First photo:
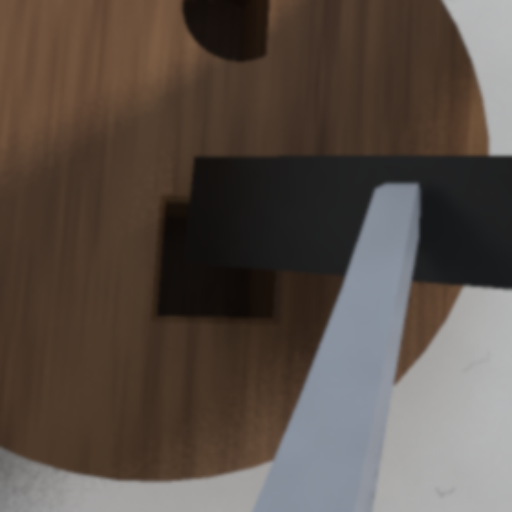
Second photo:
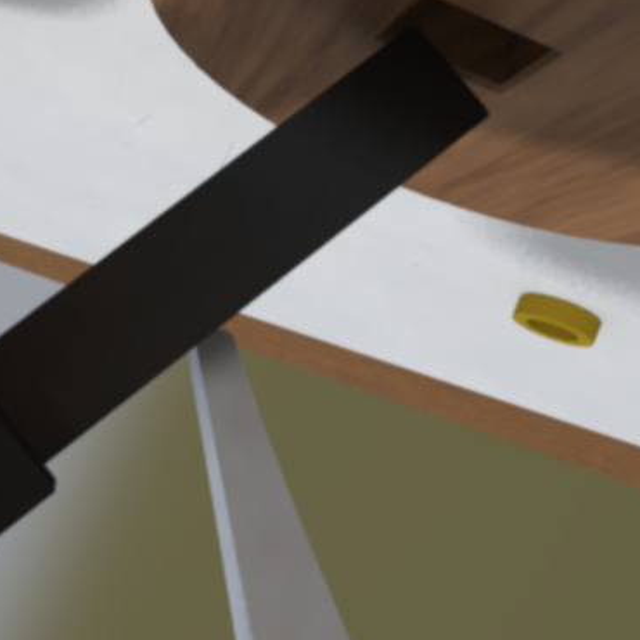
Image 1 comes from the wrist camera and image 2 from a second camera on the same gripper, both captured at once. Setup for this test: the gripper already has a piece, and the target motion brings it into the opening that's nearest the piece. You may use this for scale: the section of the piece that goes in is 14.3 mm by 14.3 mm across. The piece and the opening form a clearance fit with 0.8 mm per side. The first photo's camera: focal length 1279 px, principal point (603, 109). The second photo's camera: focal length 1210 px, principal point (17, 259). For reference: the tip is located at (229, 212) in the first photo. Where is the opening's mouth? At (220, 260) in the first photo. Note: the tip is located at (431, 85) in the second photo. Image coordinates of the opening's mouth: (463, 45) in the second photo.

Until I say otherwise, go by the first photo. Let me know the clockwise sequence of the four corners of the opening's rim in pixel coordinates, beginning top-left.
(166, 200), (281, 207), (274, 318), (157, 316)

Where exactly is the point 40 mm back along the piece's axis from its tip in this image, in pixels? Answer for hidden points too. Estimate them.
(432, 221)

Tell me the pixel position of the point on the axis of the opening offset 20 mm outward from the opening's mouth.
(245, 252)

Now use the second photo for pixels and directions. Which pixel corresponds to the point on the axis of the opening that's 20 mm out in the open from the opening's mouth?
(400, 193)

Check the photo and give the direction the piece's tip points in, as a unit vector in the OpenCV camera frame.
[0.79, -0.59, 0.17]

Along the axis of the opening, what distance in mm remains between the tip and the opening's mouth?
4 mm

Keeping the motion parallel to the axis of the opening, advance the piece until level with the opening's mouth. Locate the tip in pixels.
(442, 60)

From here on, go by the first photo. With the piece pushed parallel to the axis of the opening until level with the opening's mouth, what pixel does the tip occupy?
(225, 214)

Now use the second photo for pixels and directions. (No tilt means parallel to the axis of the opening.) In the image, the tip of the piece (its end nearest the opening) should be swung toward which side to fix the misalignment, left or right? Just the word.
left

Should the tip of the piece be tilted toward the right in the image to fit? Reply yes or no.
no

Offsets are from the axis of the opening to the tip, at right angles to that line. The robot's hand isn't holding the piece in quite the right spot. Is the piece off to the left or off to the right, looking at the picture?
It's off to the left.

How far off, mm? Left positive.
2 mm

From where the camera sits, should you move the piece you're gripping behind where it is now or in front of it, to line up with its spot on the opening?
In front

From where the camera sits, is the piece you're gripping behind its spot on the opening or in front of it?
Behind

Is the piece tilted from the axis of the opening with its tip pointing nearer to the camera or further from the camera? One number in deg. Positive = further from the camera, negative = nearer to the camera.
+11

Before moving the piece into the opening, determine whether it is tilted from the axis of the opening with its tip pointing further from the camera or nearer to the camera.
further

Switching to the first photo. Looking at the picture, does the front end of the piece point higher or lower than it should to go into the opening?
higher

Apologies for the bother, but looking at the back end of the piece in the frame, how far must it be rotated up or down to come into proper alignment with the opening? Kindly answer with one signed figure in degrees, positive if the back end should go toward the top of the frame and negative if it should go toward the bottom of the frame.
+5°
